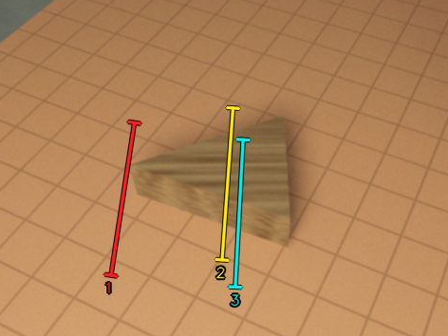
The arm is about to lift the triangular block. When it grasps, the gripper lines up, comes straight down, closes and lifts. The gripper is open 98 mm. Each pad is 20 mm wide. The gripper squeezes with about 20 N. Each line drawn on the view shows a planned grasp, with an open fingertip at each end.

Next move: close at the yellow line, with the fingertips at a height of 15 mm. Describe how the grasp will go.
It's held firmly, and lifts cleanly.
